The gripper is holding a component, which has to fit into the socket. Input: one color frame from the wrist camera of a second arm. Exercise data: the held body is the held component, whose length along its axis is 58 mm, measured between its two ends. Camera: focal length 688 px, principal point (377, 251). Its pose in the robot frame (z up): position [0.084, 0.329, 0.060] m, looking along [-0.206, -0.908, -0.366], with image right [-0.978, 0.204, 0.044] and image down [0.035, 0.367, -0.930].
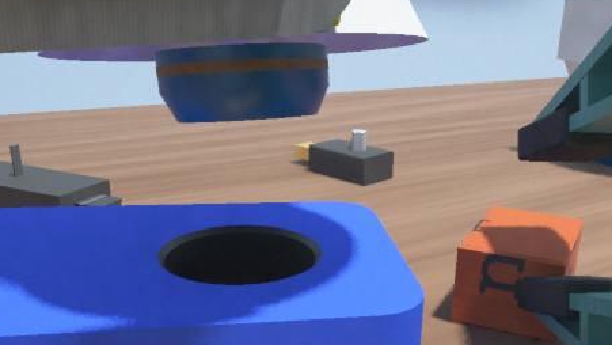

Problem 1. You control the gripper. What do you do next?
Tilt the component's top 4° to the right and 9° nearer to the camera, pivoting on its bottom. Shift the component 2 mm to the left and 5 mm further from the camera. Then push it straight in.
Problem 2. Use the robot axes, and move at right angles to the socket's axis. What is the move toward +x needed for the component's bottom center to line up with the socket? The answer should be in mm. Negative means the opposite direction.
+2
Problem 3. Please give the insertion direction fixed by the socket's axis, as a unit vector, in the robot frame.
[0.00, 0.00, -1.00]
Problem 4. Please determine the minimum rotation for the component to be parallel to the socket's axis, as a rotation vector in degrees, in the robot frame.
[-9, -4, 0]
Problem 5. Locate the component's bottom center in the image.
(248, 117)
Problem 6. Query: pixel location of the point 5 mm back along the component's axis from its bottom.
(245, 83)
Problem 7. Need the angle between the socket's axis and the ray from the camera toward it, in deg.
68°
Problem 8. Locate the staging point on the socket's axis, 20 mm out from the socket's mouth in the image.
(237, 132)
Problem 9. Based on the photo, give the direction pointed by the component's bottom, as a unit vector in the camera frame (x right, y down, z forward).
[0.05, 0.97, 0.23]
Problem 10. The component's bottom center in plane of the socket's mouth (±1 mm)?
No
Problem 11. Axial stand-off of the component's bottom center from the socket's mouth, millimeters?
23 mm
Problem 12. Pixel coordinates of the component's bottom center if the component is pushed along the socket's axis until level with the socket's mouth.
(252, 262)
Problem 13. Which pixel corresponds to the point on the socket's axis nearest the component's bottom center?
(236, 111)
